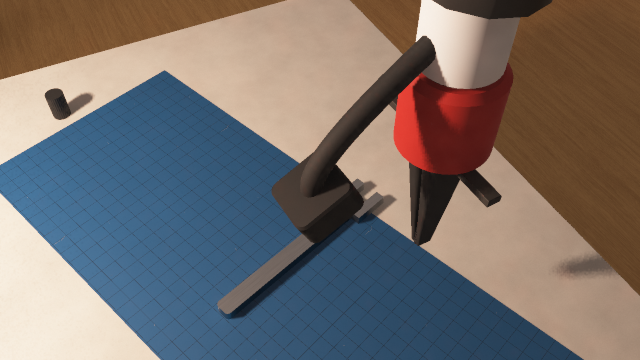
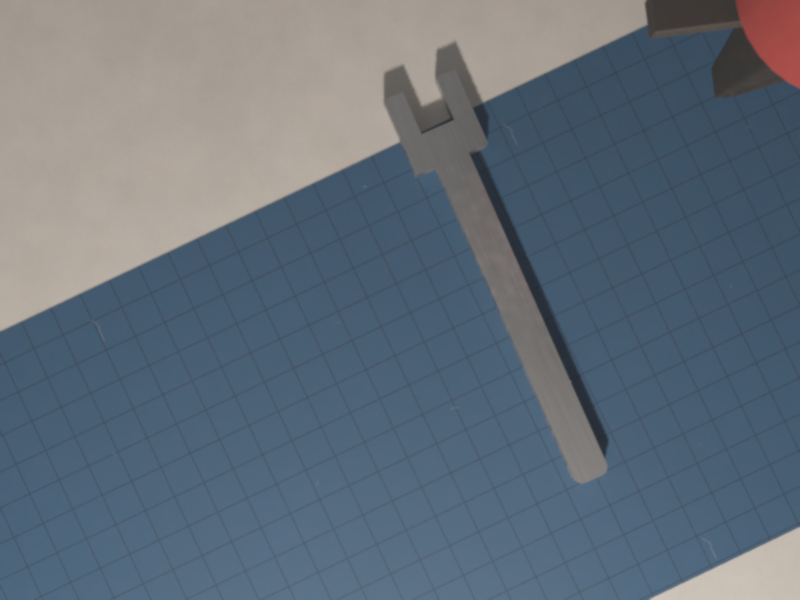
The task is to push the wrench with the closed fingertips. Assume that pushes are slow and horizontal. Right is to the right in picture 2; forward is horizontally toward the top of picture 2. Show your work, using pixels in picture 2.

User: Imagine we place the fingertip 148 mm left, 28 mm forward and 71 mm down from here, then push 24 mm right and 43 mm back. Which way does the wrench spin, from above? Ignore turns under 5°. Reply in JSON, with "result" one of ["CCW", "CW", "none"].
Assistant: Center of mass: [497, 263]
Path: [341, 55] to [395, 152]
Looking along the push, its line passes 15 mm right of the center of mass.
The fingertip meets that side 84° from head-on, so it slides along it, and the force ends up near the center of mass.
Answer: {"result": "none"}
